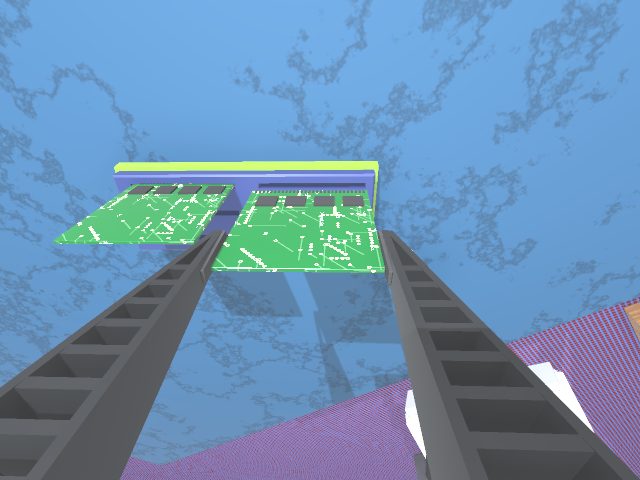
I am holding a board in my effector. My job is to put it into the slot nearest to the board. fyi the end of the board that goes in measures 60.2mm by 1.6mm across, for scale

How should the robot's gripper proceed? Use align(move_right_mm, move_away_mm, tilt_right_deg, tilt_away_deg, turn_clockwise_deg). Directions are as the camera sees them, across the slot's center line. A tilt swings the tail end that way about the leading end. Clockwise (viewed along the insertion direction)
align(0.9, 2.9, 1, 0, 0)

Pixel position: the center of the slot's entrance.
(311, 185)

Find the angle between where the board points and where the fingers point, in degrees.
1°

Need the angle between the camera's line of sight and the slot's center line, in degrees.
22°

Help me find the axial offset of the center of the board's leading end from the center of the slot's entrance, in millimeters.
15.5 mm

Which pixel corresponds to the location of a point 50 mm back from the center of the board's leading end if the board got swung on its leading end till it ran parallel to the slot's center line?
(302, 241)

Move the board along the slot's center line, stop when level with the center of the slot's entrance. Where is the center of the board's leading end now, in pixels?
(311, 180)

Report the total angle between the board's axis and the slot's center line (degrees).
1°
